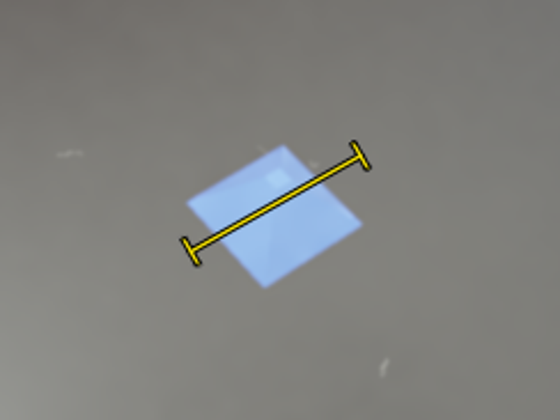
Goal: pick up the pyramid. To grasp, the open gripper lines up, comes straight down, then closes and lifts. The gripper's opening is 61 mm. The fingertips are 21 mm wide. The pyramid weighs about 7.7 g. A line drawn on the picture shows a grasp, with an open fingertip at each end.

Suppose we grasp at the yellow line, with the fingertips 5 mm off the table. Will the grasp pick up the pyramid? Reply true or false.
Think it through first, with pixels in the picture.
Open fingertips: (190, 251) and (360, 155)
Way in: clear.
The fingers overlap it by 12 mm from their tips.
They meet a corner or a slope.
That's too steep for friction to hold.
Answer: false
